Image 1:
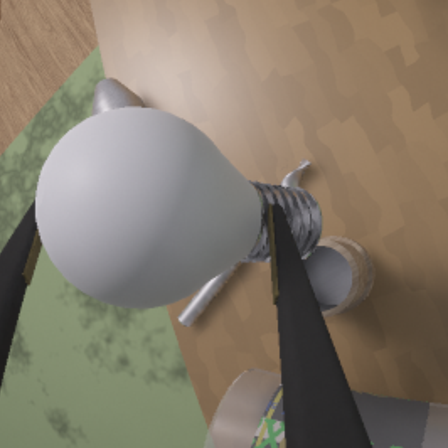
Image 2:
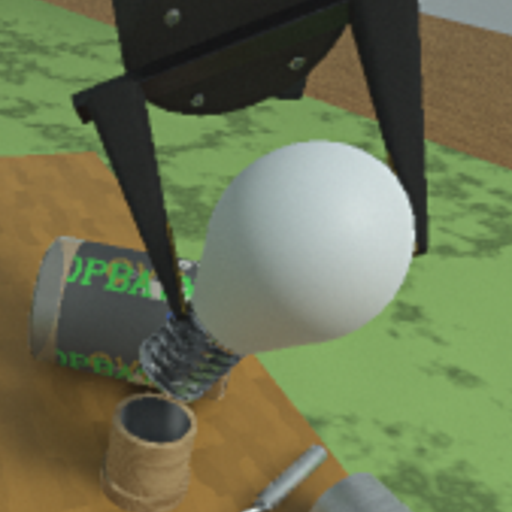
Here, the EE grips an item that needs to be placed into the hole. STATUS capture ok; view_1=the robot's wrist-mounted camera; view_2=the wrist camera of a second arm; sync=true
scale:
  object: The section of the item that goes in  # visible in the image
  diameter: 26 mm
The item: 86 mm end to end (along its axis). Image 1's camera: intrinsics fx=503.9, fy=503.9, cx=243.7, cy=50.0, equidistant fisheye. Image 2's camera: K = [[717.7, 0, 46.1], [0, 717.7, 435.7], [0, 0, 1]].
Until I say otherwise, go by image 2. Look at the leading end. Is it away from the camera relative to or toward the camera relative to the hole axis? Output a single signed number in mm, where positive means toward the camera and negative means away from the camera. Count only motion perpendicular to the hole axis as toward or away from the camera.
20
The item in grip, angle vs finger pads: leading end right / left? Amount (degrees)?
Left, 57°
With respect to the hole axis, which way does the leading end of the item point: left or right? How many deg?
Left, 31°
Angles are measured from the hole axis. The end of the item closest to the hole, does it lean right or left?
It leans left.
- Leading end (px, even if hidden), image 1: [297, 225]
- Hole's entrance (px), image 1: [318, 278]
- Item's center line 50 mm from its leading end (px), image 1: [164, 211]
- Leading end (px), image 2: [167, 373]
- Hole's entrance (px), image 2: [155, 419]
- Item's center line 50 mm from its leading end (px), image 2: [282, 267]
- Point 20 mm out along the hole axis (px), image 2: [163, 378]
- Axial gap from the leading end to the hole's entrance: 37 mm
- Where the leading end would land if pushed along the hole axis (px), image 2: [151, 454]
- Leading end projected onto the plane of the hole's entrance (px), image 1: [321, 229]
